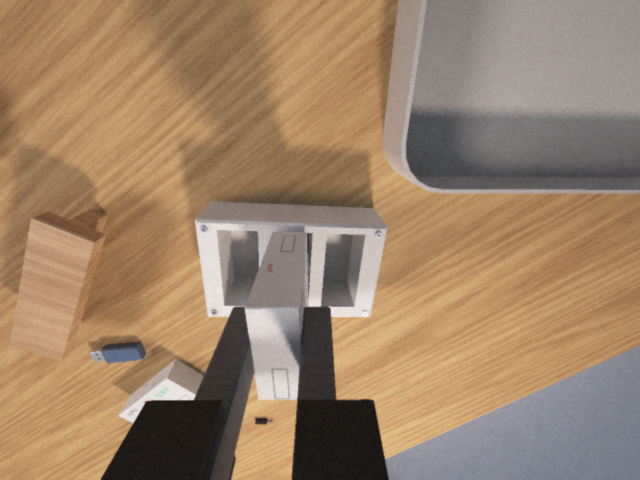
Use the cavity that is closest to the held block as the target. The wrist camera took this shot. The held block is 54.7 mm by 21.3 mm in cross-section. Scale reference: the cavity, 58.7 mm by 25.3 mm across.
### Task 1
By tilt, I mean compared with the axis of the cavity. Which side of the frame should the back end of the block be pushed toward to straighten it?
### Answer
Right
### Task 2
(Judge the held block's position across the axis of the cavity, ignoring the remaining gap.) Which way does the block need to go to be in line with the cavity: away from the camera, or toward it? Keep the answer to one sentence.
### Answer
It needs to go away from the camera.
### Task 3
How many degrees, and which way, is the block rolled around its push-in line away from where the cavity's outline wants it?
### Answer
4° counterclockwise.
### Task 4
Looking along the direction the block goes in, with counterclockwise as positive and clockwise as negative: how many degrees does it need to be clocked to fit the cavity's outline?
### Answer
-4°
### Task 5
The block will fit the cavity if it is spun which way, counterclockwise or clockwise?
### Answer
clockwise
